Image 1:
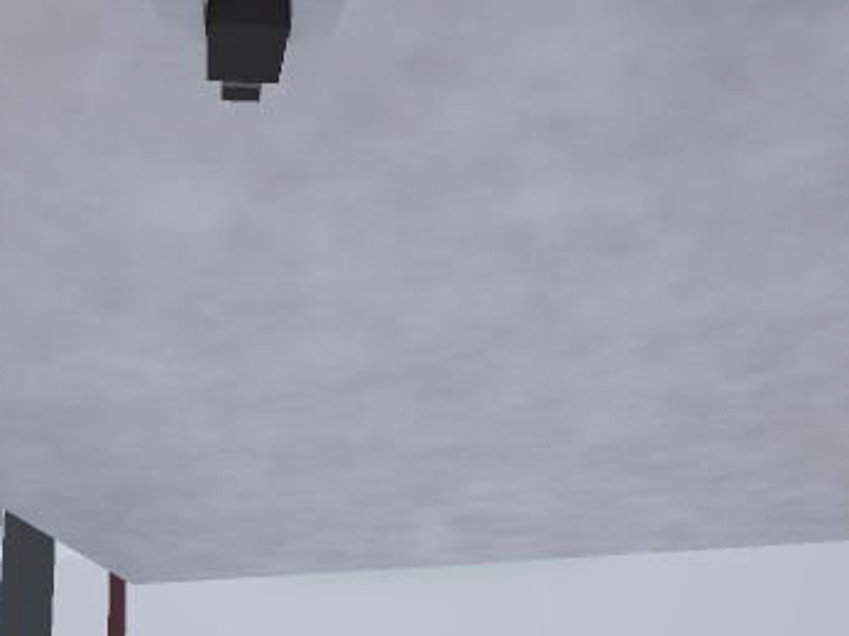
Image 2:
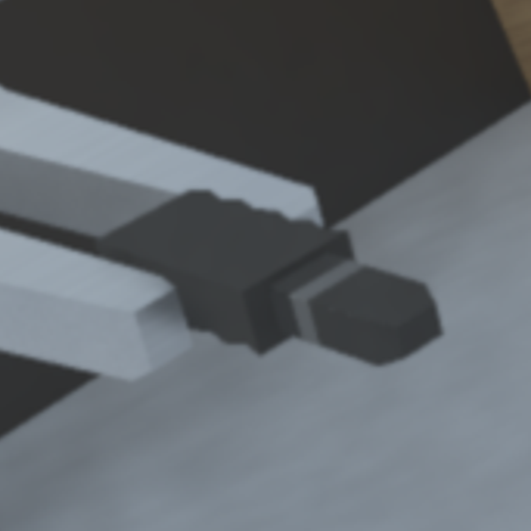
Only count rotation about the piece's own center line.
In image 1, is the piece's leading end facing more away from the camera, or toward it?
away

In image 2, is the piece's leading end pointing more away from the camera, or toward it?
toward

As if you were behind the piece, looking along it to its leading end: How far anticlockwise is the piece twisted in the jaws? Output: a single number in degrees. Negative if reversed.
0
